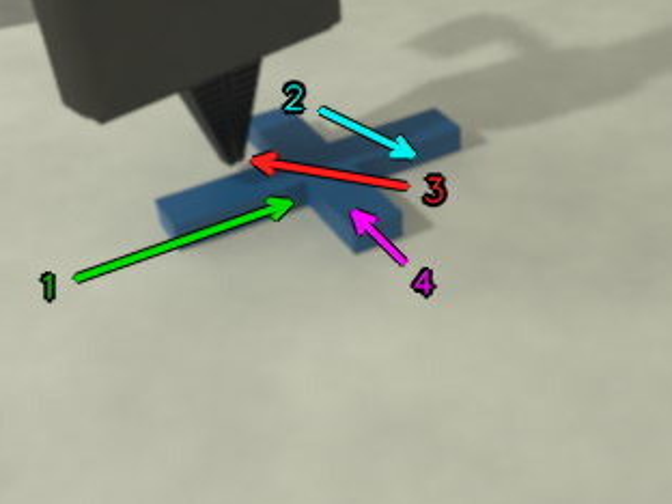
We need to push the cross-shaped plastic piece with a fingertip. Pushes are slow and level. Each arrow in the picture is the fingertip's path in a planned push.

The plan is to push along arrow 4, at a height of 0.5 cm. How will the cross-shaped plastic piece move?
It slides along with almost no turn.
